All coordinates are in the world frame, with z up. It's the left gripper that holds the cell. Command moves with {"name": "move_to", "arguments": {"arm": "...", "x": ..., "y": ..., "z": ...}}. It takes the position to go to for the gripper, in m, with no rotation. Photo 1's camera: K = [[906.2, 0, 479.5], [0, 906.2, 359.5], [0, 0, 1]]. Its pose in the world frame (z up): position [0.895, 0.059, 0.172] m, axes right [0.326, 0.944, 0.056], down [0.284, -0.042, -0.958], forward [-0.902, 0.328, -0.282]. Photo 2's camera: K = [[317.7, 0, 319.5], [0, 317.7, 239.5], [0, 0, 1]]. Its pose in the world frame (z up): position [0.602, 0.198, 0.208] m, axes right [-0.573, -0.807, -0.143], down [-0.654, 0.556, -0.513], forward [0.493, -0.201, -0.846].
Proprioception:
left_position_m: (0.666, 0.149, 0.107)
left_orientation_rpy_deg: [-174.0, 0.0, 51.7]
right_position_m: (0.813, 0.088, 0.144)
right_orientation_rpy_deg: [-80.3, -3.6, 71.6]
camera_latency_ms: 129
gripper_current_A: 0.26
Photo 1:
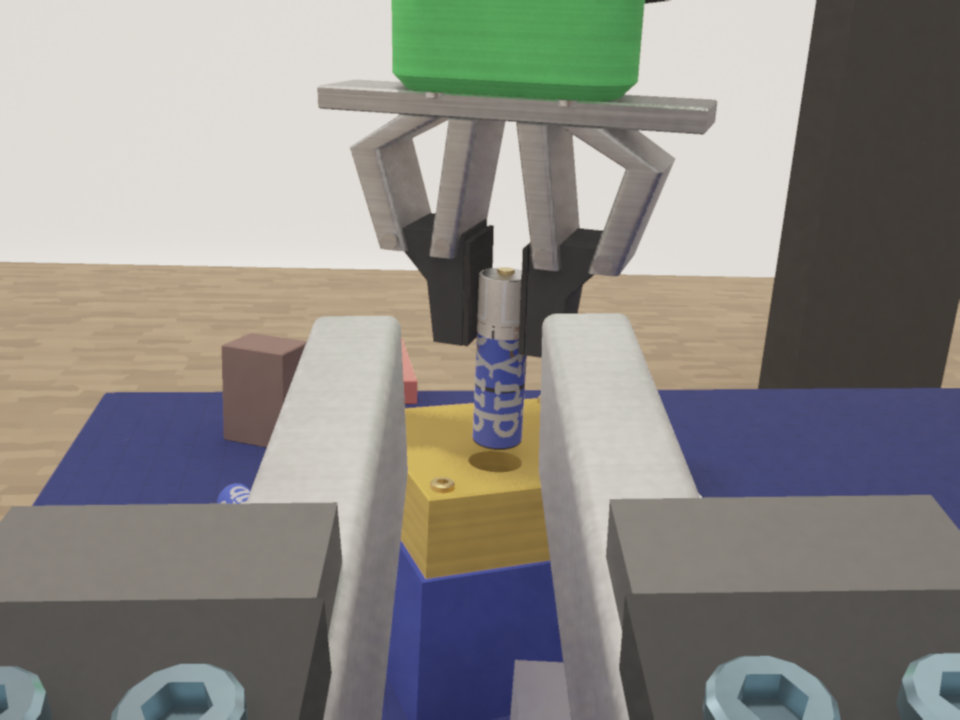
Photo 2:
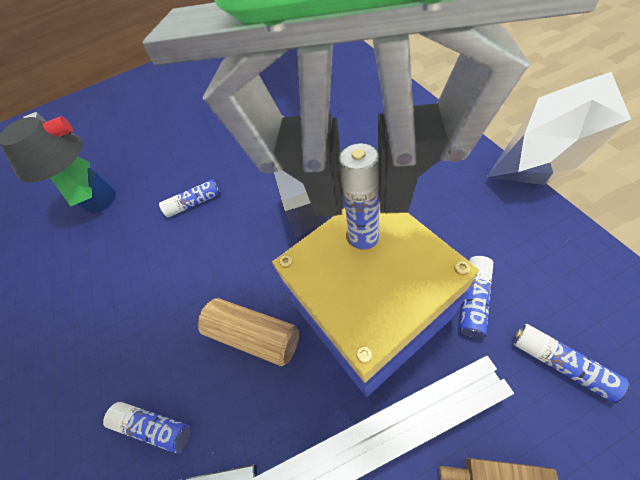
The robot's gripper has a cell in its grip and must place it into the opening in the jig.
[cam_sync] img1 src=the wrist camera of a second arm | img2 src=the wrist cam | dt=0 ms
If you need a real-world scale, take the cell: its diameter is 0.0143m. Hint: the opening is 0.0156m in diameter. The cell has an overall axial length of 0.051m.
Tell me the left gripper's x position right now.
0.666 m

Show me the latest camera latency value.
129 ms

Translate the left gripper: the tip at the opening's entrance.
{"name": "move_to", "arguments": {"arm": "left", "x": 0.670, "y": 0.147, "z": 0.102}}
